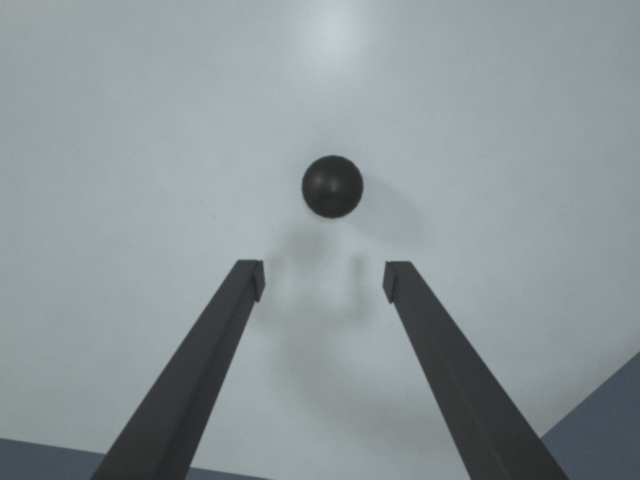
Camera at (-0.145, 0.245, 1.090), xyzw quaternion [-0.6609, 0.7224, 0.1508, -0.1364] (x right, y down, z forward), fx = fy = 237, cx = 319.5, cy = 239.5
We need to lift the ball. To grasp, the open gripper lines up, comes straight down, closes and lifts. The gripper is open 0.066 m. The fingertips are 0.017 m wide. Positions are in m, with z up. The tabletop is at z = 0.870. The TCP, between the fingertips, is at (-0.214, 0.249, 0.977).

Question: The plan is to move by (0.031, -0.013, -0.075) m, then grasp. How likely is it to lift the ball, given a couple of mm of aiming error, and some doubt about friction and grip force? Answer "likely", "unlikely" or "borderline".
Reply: borderline
